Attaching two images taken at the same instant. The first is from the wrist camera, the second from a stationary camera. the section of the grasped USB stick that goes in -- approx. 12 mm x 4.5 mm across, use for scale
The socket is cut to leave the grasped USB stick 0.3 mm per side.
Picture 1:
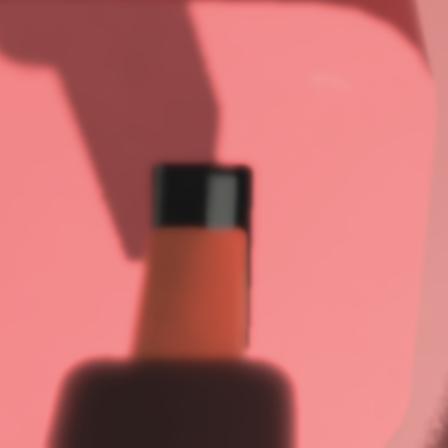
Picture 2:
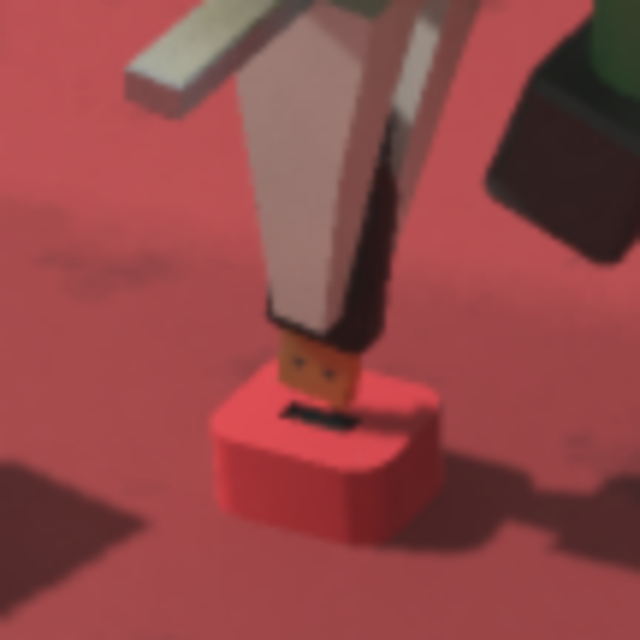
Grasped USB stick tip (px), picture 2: (317, 390)
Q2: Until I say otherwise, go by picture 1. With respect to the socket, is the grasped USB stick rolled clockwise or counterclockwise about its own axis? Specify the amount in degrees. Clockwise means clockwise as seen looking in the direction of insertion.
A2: 1° counterclockwise
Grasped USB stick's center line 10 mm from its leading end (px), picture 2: (322, 338)
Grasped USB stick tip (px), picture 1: (197, 338)
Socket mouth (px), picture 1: (201, 261)
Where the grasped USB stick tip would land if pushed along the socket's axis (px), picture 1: (202, 263)
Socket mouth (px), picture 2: (320, 417)
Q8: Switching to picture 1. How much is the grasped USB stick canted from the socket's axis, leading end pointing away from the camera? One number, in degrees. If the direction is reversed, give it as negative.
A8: 10
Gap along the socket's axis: 4.9 mm
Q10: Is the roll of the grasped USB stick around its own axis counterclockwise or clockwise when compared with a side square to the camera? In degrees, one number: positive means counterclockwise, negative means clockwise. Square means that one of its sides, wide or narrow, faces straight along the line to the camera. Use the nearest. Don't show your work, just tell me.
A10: 5
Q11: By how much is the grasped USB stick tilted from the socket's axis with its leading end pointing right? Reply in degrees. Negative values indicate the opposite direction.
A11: 1
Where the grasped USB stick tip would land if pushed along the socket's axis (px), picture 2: (319, 417)
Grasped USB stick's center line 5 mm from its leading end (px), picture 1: (191, 411)
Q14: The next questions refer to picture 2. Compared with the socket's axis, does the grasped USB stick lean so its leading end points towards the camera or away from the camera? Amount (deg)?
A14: 5° away
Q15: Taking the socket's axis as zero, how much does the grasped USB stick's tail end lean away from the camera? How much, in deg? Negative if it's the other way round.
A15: -5
